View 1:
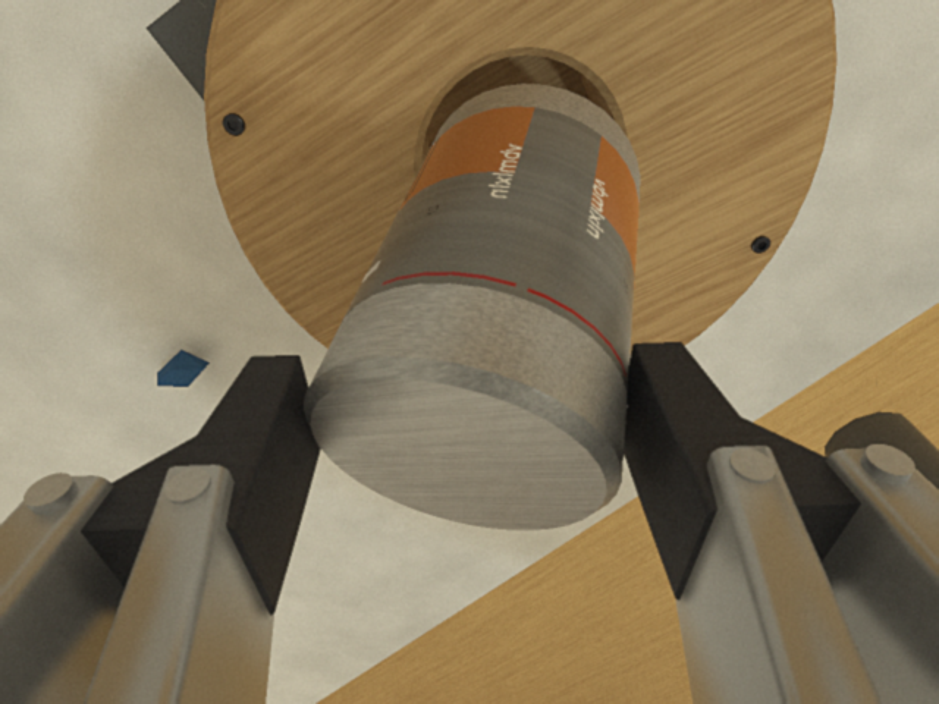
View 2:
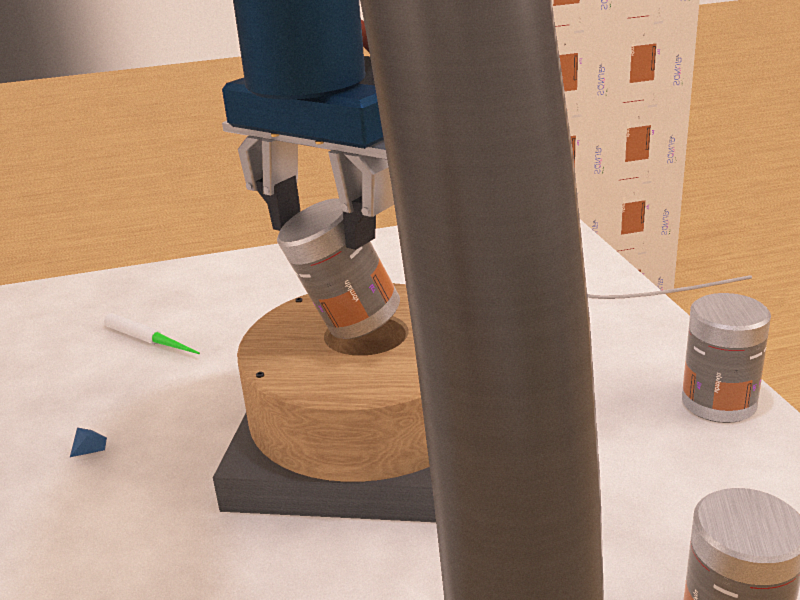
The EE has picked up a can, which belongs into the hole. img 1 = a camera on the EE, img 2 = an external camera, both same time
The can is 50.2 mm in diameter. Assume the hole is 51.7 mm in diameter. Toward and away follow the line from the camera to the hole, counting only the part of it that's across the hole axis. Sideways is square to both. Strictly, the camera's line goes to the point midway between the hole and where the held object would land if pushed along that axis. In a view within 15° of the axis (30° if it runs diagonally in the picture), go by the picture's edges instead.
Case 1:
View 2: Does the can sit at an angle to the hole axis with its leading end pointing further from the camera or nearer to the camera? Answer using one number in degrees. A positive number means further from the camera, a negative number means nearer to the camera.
1
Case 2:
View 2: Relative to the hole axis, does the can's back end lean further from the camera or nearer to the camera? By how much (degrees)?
1° nearer
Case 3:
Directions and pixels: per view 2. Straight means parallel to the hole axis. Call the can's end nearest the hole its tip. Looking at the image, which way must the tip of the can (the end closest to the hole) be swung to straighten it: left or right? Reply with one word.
left
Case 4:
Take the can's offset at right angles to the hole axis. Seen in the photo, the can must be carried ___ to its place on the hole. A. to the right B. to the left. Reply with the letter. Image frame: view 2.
B
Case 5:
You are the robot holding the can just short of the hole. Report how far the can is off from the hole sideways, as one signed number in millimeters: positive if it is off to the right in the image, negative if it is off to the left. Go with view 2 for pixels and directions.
+1 mm
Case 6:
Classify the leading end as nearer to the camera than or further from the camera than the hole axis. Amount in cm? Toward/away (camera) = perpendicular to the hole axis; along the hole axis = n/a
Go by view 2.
0.1 cm nearer
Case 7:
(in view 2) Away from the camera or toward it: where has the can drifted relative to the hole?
Toward it
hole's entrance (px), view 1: (520, 168)
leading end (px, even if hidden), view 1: (531, 186)
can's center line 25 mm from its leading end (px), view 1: (512, 254)
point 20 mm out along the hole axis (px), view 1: (529, 196)
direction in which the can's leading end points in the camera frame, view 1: [0.23, -0.77, 0.60]
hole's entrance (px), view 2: (366, 333)
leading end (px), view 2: (366, 315)
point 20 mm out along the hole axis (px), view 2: (363, 306)
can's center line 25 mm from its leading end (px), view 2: (348, 285)
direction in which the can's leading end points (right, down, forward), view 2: [0.42, 0.78, 0.47]
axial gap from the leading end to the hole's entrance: 1.3 cm
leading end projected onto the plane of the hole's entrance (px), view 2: (367, 333)
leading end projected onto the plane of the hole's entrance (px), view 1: (525, 168)
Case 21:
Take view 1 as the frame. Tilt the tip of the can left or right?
Left
